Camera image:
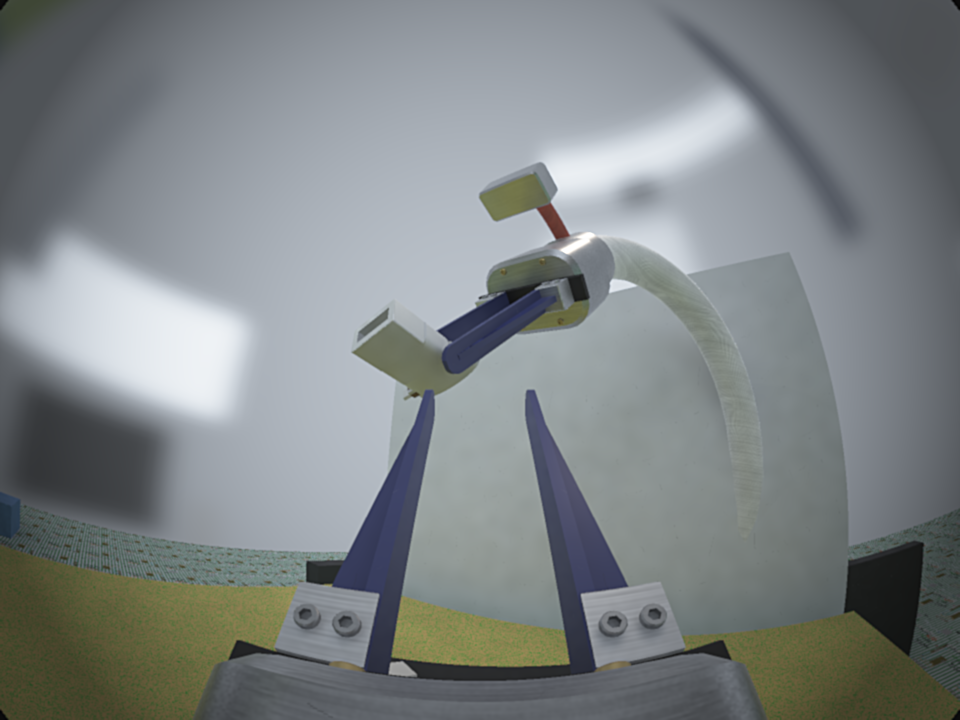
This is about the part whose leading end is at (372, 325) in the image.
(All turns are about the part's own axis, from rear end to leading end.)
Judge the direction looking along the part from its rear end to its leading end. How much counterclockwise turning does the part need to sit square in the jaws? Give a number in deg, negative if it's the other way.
28
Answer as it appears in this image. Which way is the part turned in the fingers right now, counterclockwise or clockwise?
Counterclockwise
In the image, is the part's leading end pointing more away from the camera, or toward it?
Toward
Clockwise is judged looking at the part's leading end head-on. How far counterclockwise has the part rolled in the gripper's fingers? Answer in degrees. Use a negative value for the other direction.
28
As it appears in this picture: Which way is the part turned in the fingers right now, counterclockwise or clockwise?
Counterclockwise
